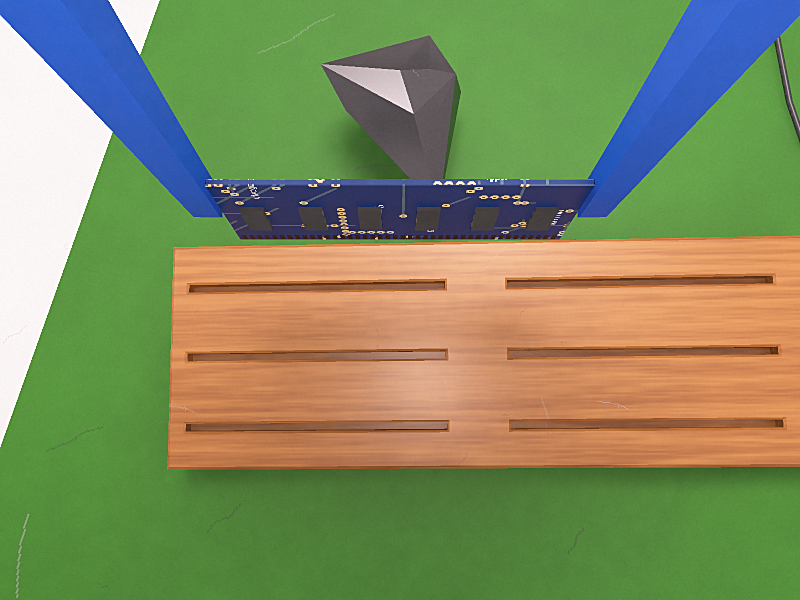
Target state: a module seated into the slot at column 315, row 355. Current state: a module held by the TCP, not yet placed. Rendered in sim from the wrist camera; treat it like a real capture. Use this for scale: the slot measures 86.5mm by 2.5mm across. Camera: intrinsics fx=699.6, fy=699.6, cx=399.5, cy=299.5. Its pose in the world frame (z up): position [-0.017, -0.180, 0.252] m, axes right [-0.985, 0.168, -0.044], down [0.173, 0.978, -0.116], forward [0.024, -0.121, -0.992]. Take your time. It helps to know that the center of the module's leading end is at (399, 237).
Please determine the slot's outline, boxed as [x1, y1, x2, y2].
[190, 350, 442, 361]

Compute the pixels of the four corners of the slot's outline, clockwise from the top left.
(190, 353), (442, 350), (442, 358), (190, 361)

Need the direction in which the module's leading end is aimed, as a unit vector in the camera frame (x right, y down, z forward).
[0.00, 0.25, 0.97]

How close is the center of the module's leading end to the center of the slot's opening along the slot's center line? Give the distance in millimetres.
Hard to tell from nearly end-on: roughly 38 to 62 mm. A look from the side would settle it.

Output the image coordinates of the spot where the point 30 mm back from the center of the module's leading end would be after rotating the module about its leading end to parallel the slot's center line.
(394, 210)

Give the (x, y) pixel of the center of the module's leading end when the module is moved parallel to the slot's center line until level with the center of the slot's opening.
(406, 265)

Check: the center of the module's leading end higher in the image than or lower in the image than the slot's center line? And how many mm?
Higher, 30.2 mm

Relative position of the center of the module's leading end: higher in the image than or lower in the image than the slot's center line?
Higher

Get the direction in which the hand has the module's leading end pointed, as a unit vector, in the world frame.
[0.07, 0.13, -0.99]

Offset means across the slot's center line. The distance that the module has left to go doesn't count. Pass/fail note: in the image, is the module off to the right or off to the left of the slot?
Off to the right

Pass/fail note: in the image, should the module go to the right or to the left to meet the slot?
To the left

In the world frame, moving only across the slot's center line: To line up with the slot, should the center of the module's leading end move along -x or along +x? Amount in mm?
+x, 34.8 mm

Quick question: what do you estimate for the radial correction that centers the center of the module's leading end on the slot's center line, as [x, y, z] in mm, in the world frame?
[34.8, 24.7, 0.0]

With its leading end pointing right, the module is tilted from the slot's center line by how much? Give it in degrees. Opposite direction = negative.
-3

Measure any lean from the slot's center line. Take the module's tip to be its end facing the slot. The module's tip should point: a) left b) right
b

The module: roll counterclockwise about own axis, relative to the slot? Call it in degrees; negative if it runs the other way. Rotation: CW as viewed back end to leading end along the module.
0

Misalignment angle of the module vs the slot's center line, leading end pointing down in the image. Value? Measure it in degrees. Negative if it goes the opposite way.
+8

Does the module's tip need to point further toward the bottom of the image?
No

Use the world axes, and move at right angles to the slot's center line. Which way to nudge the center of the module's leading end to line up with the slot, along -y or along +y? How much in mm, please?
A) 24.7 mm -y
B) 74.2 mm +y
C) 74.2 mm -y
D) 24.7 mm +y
D

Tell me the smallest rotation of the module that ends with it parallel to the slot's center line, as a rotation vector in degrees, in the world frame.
[-7, 4, 0]

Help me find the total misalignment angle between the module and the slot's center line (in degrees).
8°
